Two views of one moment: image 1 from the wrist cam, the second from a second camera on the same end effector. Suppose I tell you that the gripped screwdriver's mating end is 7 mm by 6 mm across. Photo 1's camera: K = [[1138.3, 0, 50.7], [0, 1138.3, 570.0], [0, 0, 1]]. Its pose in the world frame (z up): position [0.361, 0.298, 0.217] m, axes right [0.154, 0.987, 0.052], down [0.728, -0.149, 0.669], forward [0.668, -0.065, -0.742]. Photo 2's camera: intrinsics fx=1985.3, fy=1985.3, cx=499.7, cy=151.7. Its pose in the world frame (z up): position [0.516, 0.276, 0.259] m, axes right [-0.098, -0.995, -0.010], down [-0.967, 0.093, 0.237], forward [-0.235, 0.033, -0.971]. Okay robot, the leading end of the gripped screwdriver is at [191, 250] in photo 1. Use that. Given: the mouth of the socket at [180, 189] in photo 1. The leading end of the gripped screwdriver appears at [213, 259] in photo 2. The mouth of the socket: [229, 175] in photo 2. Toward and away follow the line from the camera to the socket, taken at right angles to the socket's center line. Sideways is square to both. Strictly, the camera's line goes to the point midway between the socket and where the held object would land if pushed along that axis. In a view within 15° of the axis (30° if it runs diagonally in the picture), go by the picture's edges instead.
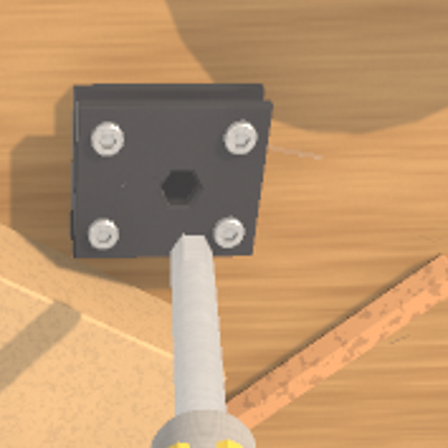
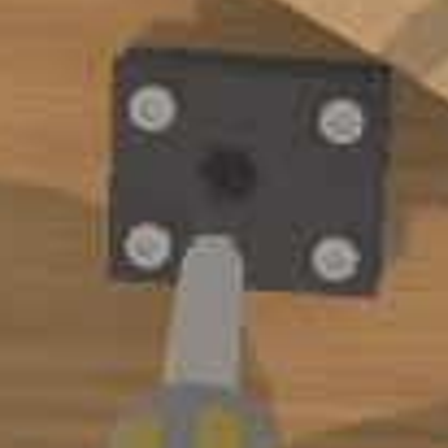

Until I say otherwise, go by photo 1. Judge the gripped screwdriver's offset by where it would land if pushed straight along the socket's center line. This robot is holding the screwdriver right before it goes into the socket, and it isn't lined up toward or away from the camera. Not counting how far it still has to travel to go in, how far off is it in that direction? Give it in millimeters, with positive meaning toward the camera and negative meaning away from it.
+2.9 mm
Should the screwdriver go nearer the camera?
No
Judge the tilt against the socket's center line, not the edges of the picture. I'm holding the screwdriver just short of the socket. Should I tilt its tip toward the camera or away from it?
Toward the camera.
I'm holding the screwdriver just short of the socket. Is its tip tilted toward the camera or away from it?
Away from the camera.
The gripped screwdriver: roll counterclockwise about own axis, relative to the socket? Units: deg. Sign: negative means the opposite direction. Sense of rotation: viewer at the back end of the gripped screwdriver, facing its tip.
0
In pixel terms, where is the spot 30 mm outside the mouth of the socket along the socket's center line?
[204, 264]
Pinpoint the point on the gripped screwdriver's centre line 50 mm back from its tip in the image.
[200, 421]
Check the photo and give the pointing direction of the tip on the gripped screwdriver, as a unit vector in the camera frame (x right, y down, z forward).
[0.07, -0.67, 0.74]
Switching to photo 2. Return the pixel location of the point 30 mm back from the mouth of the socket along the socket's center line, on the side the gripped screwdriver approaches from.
[192, 240]
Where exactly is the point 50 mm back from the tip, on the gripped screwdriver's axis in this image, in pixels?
[195, 423]
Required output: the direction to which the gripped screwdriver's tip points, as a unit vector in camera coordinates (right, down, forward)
[-0.11, -0.24, 0.96]
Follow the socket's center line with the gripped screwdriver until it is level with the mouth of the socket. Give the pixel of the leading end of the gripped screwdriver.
[247, 193]
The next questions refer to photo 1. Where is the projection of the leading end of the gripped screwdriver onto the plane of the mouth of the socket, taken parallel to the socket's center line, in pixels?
[168, 178]
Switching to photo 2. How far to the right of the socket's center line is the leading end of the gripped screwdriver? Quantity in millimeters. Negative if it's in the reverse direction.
3.1
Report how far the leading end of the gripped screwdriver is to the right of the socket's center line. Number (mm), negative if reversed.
3.1
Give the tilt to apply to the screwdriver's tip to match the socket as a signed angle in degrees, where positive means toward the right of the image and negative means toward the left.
+6°
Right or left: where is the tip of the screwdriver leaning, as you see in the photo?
left
